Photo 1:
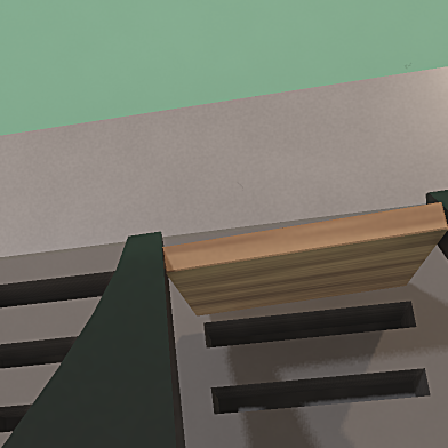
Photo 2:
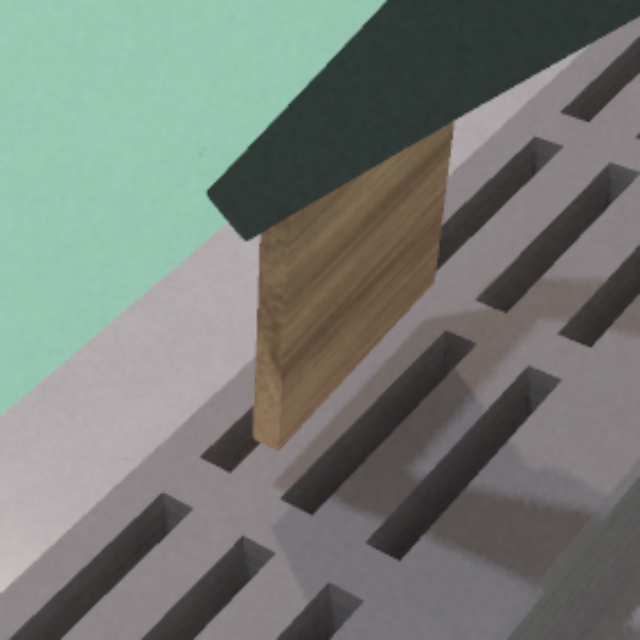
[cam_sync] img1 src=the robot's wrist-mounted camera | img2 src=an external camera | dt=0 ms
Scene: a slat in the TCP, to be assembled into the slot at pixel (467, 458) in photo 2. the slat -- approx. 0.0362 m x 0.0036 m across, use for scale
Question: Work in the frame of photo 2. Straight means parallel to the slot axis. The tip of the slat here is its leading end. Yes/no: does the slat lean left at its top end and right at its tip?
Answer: no

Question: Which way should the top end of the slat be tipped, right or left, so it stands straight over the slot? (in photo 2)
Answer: It should be tipped left.

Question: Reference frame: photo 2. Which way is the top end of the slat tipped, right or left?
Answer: It's tipped right.

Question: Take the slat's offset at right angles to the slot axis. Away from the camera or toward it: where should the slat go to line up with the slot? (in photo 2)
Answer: Toward it

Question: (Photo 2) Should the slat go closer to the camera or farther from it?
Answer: Closer

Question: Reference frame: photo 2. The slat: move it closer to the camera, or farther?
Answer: Closer

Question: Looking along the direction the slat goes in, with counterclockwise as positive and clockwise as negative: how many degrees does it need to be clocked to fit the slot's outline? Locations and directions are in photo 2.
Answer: -2°

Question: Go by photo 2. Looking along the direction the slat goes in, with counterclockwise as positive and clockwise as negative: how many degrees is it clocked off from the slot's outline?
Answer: 2°

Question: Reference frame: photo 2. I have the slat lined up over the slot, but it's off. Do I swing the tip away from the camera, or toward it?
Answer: Toward the camera.

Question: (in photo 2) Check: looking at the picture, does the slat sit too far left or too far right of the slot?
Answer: Too far left
